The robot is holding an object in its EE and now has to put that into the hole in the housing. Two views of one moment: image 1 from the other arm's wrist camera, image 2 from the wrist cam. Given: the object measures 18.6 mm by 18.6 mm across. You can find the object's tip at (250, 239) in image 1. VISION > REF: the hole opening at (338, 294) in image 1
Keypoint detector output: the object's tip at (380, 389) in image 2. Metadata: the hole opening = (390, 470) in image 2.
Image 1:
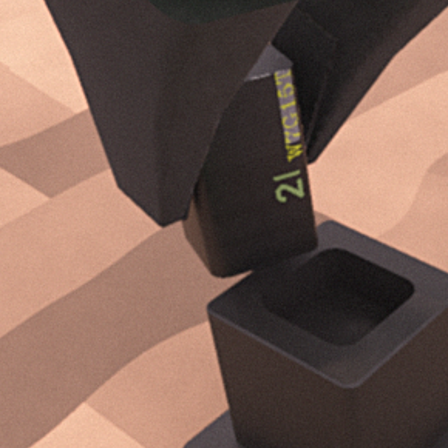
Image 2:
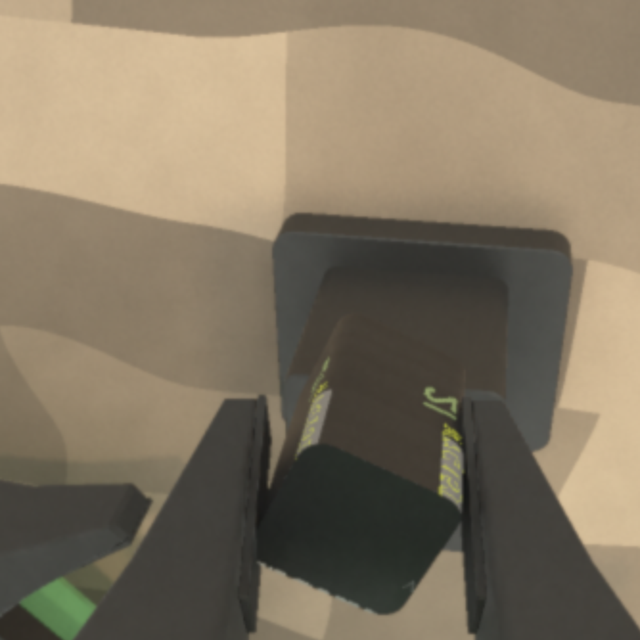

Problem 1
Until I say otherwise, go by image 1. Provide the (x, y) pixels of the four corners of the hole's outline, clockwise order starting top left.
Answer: (251, 301), (331, 243), (423, 286), (346, 352)

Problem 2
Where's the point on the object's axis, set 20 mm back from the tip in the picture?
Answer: (227, 124)

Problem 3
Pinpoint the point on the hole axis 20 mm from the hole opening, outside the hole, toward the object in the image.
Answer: (329, 187)

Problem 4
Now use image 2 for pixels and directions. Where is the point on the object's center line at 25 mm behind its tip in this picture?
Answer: (358, 506)

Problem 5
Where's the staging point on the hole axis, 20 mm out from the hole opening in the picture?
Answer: (372, 572)

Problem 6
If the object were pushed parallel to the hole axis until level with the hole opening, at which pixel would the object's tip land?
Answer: (383, 372)

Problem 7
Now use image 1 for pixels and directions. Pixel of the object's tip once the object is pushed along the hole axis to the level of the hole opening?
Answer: (254, 258)

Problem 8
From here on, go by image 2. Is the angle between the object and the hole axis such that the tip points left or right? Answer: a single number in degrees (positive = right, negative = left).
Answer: -1.2

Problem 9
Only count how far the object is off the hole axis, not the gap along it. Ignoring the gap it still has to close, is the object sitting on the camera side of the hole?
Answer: Yes

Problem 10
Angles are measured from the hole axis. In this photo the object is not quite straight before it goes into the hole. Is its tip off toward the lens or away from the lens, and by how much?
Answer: Away from the lens, 5.3°

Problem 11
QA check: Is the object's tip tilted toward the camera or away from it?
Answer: The tip is tilted 5.3° away from the camera.

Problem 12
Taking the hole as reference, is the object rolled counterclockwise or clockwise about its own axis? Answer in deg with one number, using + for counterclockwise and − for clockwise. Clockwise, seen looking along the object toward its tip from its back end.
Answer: -24.4

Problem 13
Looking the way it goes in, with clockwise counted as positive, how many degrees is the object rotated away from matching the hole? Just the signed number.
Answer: +24.4

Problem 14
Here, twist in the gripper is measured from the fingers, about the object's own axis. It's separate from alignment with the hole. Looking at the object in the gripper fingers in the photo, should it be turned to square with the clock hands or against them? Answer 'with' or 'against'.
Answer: against

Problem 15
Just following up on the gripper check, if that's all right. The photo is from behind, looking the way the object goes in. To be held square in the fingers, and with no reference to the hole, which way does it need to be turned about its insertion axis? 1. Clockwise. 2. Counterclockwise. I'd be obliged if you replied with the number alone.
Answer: 2
